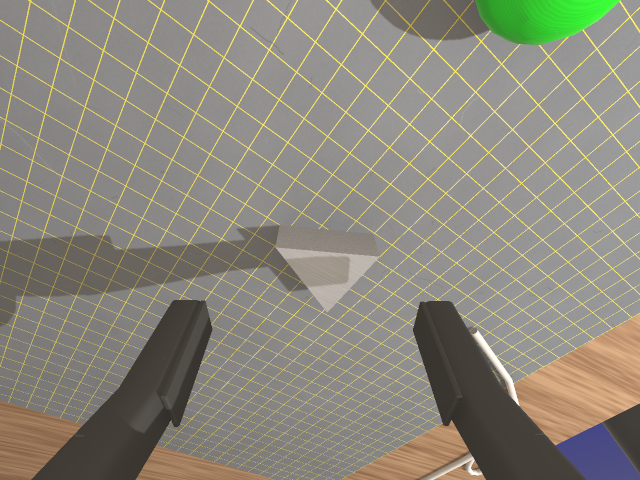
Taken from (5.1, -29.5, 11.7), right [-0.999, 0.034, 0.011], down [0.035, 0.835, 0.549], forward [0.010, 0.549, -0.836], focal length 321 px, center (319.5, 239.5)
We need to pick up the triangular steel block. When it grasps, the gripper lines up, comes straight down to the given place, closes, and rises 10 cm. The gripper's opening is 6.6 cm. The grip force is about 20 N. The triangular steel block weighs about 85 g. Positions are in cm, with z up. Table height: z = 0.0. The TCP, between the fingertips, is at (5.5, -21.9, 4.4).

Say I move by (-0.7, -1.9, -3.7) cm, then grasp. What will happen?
The fingers miss it, and close on air.

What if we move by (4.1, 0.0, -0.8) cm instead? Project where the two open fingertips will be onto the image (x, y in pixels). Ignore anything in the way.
(96, 300) and (290, 301)

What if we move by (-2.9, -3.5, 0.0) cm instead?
(290, 215) and (543, 218)

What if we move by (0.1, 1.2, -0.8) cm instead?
(218, 322) and (402, 322)
